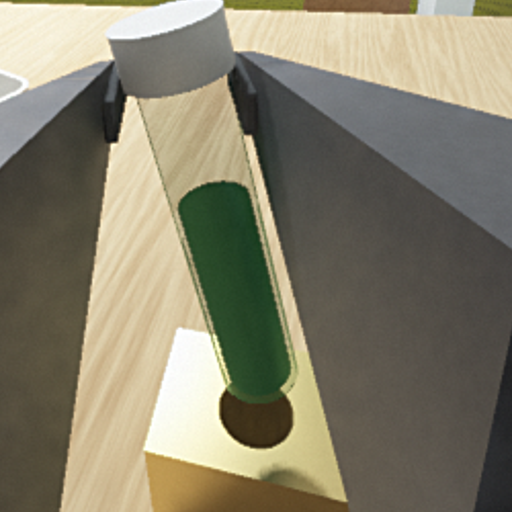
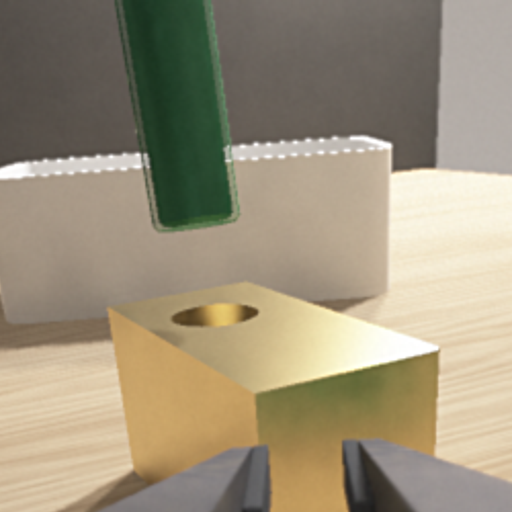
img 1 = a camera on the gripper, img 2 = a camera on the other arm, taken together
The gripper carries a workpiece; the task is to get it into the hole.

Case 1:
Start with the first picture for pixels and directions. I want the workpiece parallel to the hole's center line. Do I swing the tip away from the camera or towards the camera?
away

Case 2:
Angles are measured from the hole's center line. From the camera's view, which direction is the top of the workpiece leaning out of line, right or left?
Left

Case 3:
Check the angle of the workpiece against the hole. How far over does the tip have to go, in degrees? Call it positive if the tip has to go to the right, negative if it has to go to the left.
-12°

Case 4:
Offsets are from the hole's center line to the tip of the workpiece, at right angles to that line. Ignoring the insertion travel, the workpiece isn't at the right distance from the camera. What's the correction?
Move it farther from the camera.
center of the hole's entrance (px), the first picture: (255, 410)
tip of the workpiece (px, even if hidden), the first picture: (260, 372)
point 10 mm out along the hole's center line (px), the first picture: (255, 384)
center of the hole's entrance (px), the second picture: (214, 315)
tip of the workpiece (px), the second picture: (197, 226)
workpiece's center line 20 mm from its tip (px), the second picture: (180, 114)
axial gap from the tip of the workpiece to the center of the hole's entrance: 18.0 mm
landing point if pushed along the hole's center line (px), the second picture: (206, 318)
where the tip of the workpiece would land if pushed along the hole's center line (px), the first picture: (258, 421)
